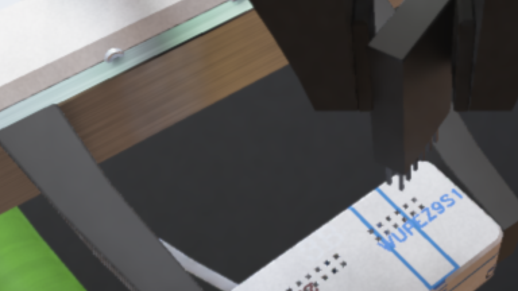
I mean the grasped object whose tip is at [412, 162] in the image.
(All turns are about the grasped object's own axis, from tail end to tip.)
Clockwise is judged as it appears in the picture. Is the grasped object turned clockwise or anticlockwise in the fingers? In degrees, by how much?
30 degrees clockwise
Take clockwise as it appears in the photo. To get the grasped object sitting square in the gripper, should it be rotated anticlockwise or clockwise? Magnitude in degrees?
30 degrees anticlockwise
